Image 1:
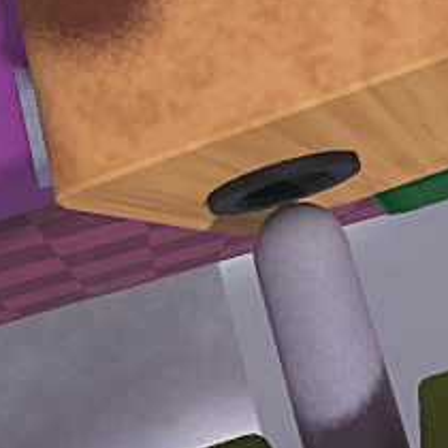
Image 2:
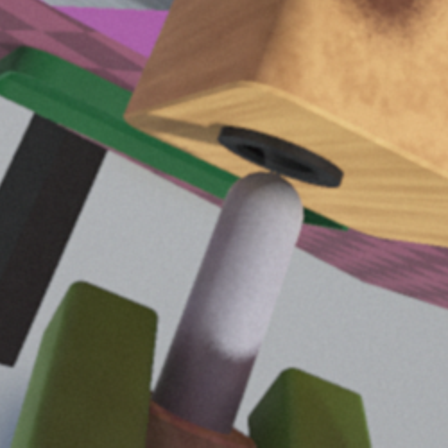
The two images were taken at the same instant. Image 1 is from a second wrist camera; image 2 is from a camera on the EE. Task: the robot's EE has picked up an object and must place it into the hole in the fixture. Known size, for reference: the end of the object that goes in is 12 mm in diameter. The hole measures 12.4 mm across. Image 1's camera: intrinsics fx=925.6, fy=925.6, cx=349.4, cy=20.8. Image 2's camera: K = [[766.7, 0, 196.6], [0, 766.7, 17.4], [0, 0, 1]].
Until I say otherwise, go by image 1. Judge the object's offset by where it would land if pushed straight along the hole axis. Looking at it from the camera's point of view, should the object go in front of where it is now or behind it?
behind
